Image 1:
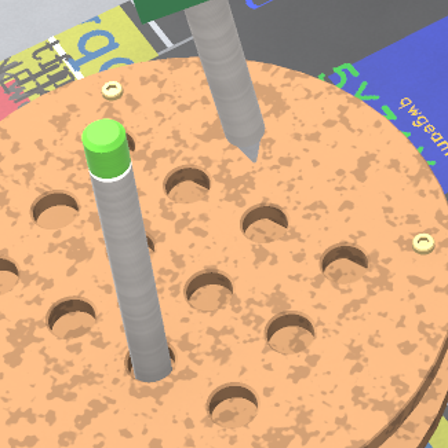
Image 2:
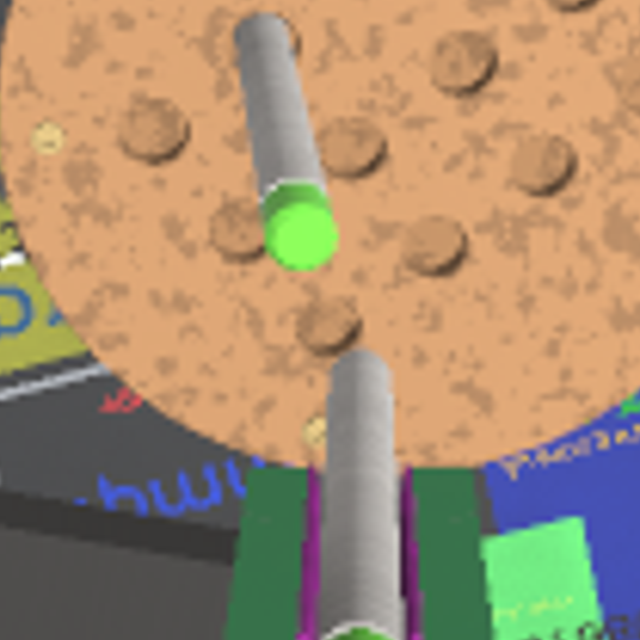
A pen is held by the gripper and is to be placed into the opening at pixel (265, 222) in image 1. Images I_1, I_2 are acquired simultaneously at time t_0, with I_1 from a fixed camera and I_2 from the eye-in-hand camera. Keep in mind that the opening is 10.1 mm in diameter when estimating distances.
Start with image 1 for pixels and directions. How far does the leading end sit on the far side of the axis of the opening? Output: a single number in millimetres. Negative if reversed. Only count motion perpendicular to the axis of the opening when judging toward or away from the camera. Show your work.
Image 1: leading end at (254, 161), opening at (265, 222)
Image 2: leading end at (359, 348), opening at (434, 249)
Let g be the gap along the axis, d the offset away from image 1's camera, and s the offset to the right in image 1
s ≈ -0.6 mm
In image 1 it looks 12.5 mm out along the axis: 0.6 g + 0.8 d = 12.5
In image 2 it looks -13.7 mm across the axis (right is positive): 0.86 d - 0.52 s = -13.7
Solving: g = 42.6 mm, d = -16.3 mm
Answer: -16.3

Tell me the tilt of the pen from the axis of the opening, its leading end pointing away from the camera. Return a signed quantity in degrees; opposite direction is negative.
7
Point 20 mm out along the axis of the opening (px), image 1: (258, 167)
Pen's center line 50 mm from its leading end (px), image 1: (211, 21)
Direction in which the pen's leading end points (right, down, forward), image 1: [0.09, 0.53, 0.84]
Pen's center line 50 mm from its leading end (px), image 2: (359, 498)
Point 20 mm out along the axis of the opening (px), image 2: (453, 302)
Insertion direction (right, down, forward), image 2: [-0.05, -0.45, 0.89]
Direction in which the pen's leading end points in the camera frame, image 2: [0.06, -0.35, 0.93]
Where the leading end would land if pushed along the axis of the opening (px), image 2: (331, 229)
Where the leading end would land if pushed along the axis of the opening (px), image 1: (269, 283)
